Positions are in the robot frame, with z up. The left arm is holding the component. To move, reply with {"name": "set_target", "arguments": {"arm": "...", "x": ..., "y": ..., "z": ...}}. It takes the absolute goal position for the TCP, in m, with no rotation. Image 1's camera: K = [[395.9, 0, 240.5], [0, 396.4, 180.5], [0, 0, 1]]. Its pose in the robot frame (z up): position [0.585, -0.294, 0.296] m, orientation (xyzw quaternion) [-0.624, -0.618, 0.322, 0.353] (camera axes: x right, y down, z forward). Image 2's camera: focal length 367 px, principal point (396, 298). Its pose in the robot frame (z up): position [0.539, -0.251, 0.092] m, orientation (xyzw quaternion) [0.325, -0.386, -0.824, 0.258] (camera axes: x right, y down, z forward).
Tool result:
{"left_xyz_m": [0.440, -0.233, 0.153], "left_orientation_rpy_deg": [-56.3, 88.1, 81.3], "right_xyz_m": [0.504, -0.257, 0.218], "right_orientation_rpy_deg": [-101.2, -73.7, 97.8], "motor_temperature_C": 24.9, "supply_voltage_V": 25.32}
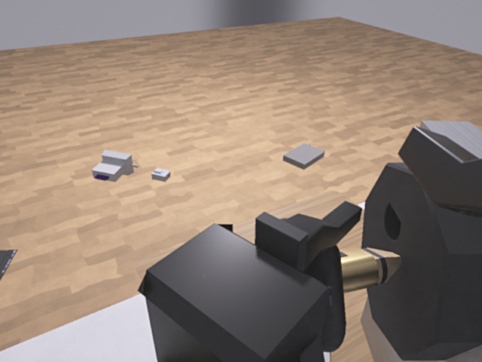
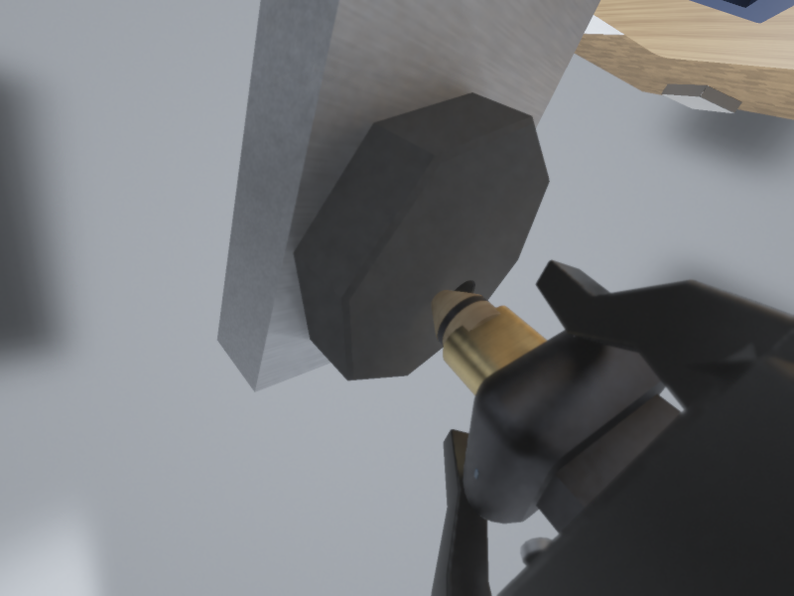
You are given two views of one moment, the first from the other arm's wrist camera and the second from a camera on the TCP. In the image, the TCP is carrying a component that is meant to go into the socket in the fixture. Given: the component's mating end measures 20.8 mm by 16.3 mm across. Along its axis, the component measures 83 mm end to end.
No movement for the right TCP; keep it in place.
{"name": "set_target", "arguments": {"arm": "right", "x": 0.504, "y": -0.257, "z": 0.218}}
